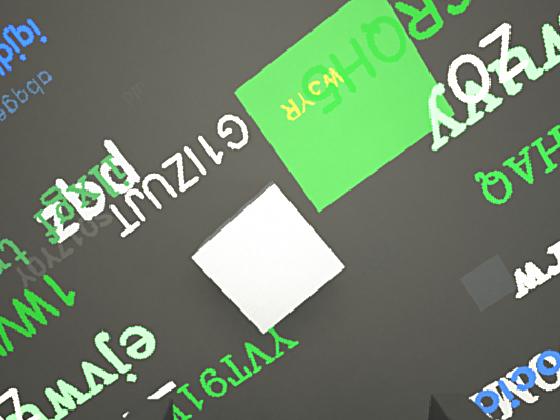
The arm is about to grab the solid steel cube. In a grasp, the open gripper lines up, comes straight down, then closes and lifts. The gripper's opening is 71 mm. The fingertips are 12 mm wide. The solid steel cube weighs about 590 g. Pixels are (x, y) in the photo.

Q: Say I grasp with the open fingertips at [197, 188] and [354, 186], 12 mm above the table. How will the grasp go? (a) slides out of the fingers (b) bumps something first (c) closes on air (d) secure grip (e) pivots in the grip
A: a
